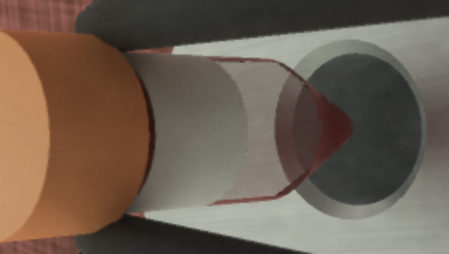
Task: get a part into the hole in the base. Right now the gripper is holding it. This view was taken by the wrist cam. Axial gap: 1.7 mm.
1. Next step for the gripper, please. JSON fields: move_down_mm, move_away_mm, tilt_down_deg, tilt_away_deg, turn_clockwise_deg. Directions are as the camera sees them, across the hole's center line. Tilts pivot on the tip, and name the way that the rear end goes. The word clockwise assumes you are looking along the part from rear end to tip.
{"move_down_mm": 0.3, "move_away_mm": 0.1, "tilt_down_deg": 0, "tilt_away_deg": 0, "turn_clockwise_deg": 0}
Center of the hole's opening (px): [345, 129]
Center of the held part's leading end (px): [339, 127]
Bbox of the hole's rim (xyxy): [284, 52, 413, 205]
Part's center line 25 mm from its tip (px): [222, 130]
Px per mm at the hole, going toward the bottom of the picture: 6.8
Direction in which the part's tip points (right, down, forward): [0.78, 0.00, 0.63]
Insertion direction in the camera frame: [0.78, 0.00, 0.63]
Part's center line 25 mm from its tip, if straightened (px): [222, 130]
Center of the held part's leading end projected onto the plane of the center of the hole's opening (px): [345, 127]
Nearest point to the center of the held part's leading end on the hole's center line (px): [338, 129]
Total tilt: 0 degrees
